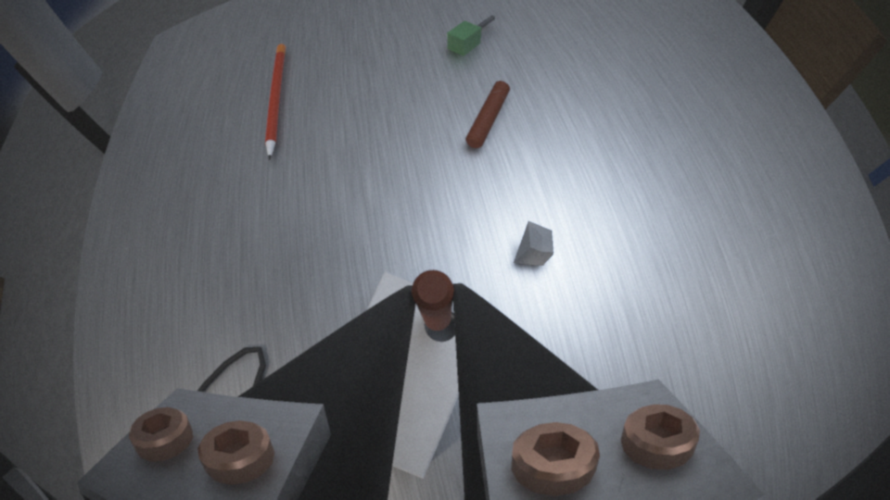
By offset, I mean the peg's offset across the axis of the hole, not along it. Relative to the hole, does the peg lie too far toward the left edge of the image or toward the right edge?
It lies too far toward the left edge.
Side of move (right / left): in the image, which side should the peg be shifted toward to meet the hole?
Right
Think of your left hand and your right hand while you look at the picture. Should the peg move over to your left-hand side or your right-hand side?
It should move over to the right-hand side.
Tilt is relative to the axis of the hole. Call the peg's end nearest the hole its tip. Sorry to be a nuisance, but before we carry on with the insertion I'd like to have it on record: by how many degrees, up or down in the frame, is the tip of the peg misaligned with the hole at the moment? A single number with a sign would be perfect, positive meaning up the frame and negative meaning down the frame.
+2°
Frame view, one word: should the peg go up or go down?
down
